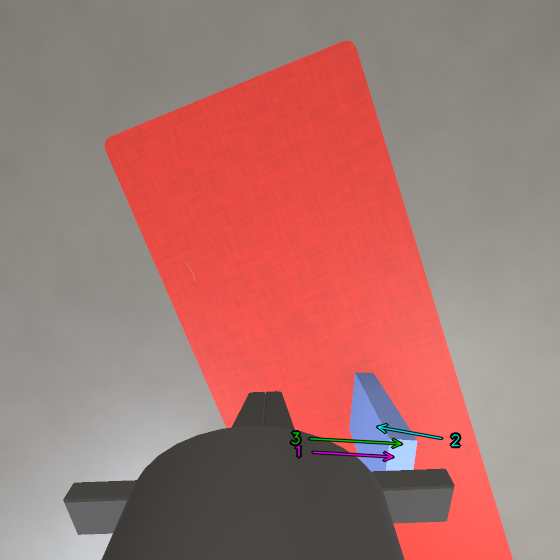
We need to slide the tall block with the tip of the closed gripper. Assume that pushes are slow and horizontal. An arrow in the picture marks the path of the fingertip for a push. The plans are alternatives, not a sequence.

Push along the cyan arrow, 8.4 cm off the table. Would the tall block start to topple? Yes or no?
Yes

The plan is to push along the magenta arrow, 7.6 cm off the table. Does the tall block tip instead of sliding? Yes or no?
Yes
